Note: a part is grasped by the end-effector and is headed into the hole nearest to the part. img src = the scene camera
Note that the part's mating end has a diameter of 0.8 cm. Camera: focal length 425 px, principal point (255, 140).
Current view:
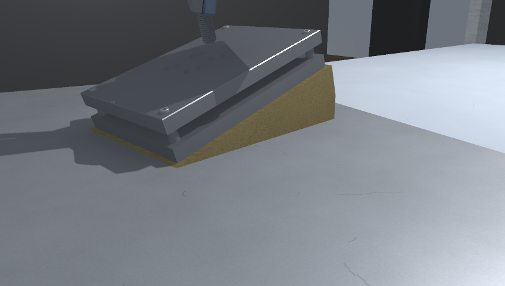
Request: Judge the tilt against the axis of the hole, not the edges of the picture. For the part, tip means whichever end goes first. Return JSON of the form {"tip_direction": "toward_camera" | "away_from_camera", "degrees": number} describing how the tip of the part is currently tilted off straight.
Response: {"tip_direction": "away_from_camera", "degrees": 19}
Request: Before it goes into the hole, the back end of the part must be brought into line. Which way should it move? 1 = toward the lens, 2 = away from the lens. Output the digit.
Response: 2
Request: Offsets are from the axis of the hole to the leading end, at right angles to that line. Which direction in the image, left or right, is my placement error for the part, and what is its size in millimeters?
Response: Left, 1.7 mm
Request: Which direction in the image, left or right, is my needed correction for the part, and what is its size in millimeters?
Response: Right, 1.7 mm
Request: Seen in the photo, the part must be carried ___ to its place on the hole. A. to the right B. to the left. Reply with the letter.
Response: A
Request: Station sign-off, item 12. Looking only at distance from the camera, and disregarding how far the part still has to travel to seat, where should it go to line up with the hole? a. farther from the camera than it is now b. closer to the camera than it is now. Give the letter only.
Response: b
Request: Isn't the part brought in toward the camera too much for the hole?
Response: No
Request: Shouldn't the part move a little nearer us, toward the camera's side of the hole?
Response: Yes
